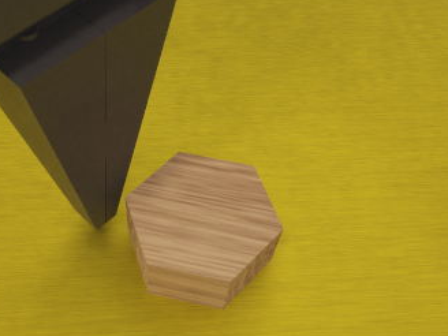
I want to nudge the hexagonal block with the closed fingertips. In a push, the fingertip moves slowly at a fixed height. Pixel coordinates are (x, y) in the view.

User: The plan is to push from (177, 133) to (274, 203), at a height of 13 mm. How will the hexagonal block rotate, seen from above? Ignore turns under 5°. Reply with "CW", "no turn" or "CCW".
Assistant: CW

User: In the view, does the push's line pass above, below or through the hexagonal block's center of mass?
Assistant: Above it

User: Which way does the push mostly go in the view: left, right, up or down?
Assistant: right
